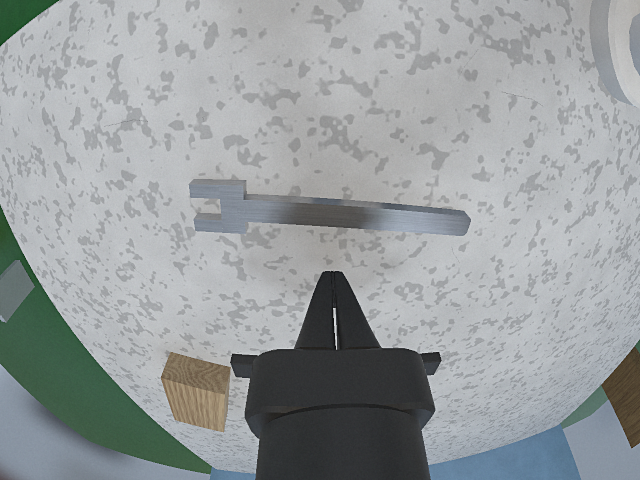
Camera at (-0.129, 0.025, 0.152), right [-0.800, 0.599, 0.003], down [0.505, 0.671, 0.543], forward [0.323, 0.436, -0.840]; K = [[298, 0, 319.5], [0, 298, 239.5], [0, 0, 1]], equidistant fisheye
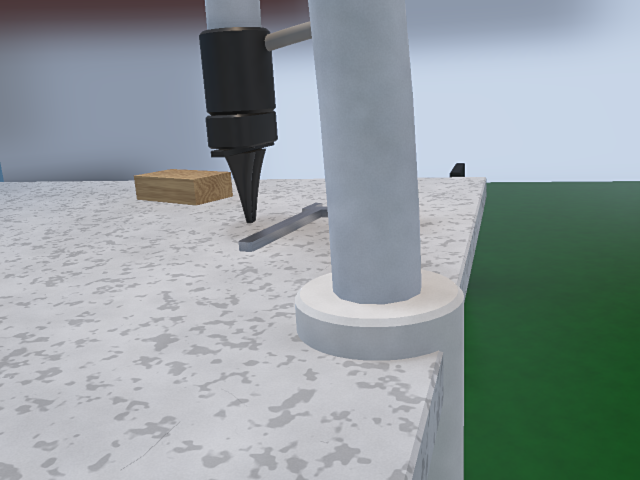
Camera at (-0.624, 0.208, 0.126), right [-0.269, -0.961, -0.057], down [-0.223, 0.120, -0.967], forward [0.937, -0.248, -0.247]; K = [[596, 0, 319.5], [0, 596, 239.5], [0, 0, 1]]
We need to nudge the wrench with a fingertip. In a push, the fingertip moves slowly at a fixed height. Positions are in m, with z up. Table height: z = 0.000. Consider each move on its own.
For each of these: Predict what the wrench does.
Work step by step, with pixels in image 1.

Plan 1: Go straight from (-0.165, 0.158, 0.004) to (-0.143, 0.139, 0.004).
Center of mass: (322, 212)
Path: (487, 225) to (449, 222)
The line of the push goes through the center of mass.
That leaves almost no lever to turn it.
Answer: It slides along with almost no turn.

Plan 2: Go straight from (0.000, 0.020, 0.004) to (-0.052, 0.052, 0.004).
Center of mass: (322, 212)
Path: (147, 209) to (237, 198)
Looking along the push, its line passes 0.013 m left of the center of mass.
The fingertip meets that side 81° from head-on, so it slides along it, and the force ends up near the center of mass.
Answer: It slides along with almost no turn.

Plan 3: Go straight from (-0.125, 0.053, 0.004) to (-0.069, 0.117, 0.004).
Center of mass: (322, 212)
Path: (346, 118) to (330, 259)
Looking along the push, its line passes 0.008 m left of the center of mass.
Pushing on the left turns it clockwise.
Answer: It slides, and turns clockwise by about 25° (seen from above).

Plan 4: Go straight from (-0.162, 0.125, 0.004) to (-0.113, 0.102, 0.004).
Center of mass: (322, 212)
Path: (467, 188) to (378, 203)
Looking along the push, its line passes 0.001 m left of the center of mass.
That leaves almost no lever to turn it.
Answer: It slides along with almost no turn.

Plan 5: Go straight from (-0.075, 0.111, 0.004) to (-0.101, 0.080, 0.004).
Center of mass: (322, 212)
Path: (331, 247) to (338, 184)
Looking along the push, its line passes 0.008 m right of the center of mass.
Pushing on the right turns it counterclockwise.
Answer: It slides, and turns counterclockwise by about 15° (seen from above).

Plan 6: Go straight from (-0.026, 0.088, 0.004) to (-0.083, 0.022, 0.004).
Center of mass: (322, 212)
Path: (247, 262) to (240, 122)
Looking along the push, its line passes 0.044 m left of the center of mass.
Pushing on the left turns it clockwise.
Answer: It slides, and turns clockwise by about 40° (seen from above).

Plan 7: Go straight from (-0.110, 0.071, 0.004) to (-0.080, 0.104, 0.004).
Center of mass: (322, 212)
Path: (341, 162) to (333, 235)
Looking along the push, its line passes 0.008 m left of the center of mass.
Pushing on the left turns it clockwise.
Answer: It slides, and turns clockwise by about 15° (seen from above).

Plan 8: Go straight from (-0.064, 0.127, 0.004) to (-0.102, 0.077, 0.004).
Center of mass: (322, 212)
Path: (332, 273) to (336, 179)
Looking along the push, its line passes 0.007 m right of the center of mass.
Pushing on the right turns it counterclockwise.
Answer: It slides, and turns counterclockwise by about 20° (seen from above).
